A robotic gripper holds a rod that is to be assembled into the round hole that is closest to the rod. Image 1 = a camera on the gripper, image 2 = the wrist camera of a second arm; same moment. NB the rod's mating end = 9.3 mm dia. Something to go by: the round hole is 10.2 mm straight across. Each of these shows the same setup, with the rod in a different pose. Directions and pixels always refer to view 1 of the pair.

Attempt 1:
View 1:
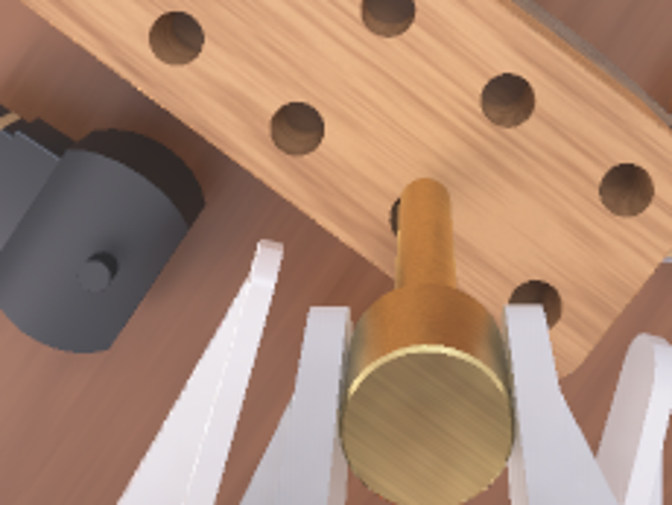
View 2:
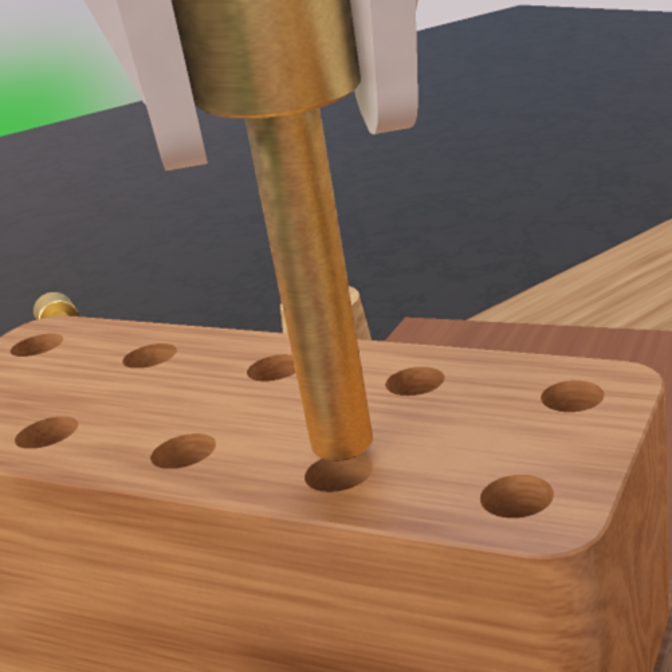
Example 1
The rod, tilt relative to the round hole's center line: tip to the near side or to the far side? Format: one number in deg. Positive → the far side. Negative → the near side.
-4
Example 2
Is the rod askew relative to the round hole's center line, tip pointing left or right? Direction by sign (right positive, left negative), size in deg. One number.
0
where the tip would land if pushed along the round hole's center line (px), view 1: (425, 197)

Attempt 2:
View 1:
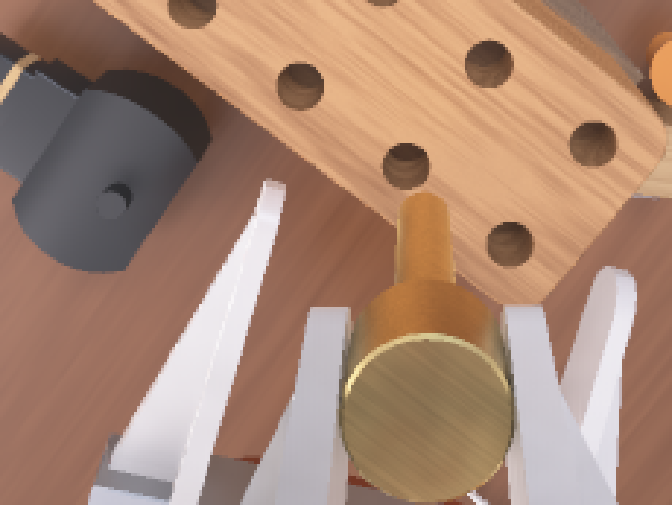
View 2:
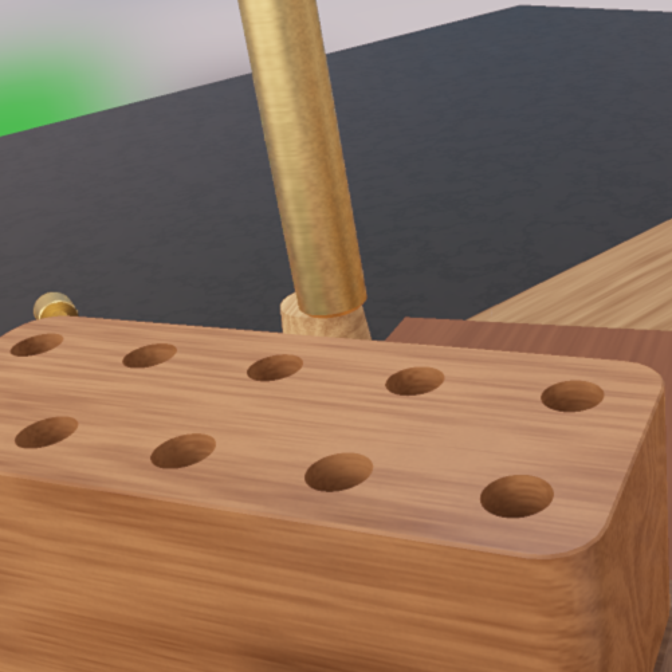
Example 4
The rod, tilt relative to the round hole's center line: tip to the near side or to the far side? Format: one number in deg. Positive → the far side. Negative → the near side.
3
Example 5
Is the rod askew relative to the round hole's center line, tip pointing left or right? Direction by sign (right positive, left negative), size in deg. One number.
0
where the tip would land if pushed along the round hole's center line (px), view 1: (423, 166)

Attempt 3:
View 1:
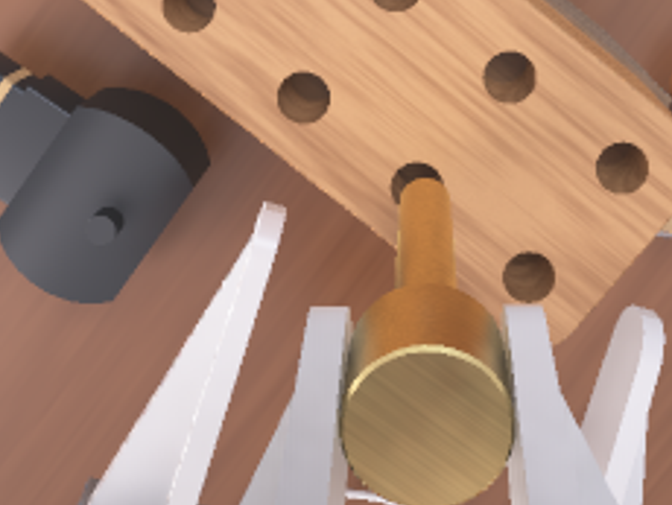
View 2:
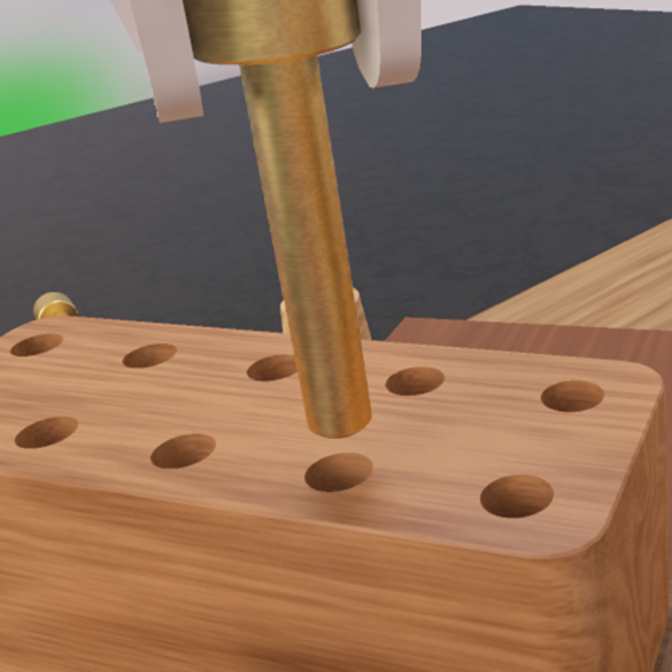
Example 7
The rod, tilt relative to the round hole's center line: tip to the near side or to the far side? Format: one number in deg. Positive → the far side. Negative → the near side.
-2
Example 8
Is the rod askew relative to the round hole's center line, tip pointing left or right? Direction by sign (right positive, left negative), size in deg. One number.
-1
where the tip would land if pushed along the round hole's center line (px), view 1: (425, 187)
